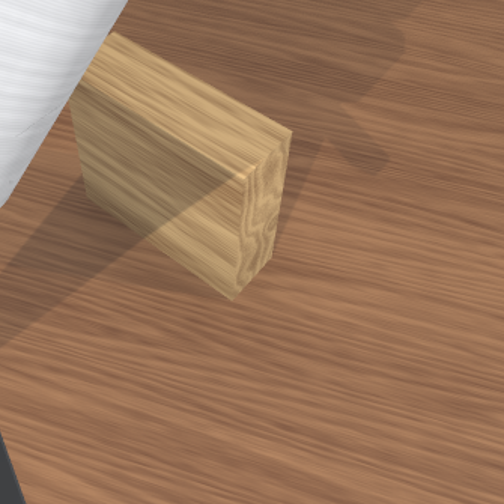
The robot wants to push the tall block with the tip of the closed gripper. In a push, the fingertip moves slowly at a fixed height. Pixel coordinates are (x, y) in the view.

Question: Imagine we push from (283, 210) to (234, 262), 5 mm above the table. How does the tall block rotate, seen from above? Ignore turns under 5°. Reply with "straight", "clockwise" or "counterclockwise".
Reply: clockwise
